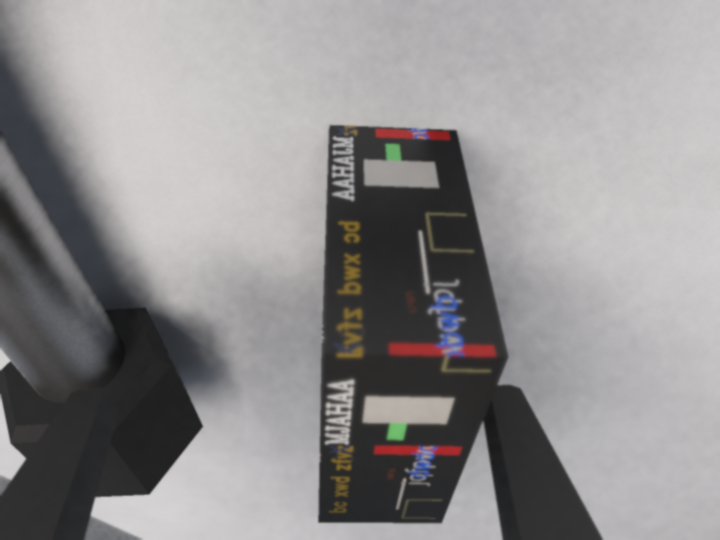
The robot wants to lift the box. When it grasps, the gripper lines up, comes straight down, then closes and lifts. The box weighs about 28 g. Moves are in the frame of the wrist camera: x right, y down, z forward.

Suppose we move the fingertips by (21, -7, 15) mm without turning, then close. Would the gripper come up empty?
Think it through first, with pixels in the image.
Open fingertips: (235, 353) and (565, 351)
Their height above the table: 35 mm
Way in: clear.
The fingers overlap it by 27 mm from their tips.
Width at the pads: 28 mm
Once gripped, the pads press on it head-on.
Weight: about 28 g
Center of mass: (386, 328), 4 mm horizontally from the middle of where it's gripped
The pads can hold that.
Answer: No.

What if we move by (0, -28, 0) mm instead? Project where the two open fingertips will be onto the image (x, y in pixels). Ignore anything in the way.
(112, 255) and (484, 253)

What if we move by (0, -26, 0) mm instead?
(112, 267) and (484, 265)
